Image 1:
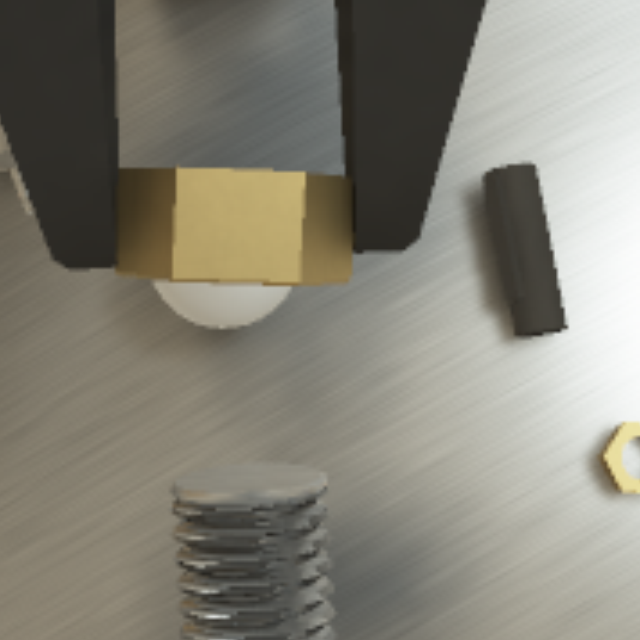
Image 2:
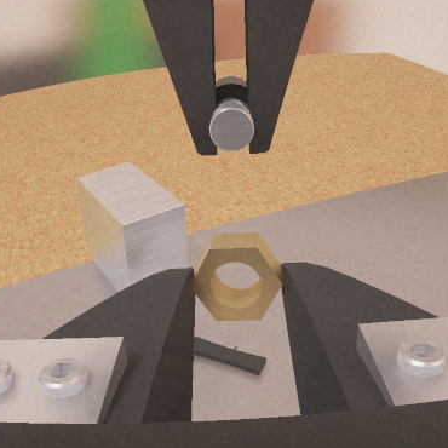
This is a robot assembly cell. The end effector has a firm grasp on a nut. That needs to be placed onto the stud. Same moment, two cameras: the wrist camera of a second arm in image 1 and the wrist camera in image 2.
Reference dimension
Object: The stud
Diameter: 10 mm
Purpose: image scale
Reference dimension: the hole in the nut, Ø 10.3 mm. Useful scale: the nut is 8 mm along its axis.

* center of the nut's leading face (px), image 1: [232, 279]
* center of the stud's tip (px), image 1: [248, 477]
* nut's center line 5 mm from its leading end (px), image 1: [235, 215]
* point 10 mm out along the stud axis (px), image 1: [239, 315]
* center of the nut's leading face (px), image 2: [239, 267]
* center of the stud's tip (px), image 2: [231, 129]
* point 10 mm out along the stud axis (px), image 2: [232, 137]
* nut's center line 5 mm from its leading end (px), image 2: [237, 278]
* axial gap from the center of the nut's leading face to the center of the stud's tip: 11 mm
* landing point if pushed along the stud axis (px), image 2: [237, 248]
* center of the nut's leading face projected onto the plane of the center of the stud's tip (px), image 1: [239, 410]
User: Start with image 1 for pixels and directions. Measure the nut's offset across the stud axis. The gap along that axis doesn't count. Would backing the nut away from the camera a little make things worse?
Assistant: Yes
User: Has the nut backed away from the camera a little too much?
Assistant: Yes
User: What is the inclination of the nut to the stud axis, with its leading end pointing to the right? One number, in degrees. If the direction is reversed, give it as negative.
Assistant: -5
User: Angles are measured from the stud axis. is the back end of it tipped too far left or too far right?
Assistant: right
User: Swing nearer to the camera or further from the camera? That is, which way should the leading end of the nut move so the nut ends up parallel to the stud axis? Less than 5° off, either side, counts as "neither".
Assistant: neither
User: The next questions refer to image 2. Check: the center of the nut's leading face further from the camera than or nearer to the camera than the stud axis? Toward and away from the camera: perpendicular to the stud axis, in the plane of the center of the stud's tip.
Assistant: further
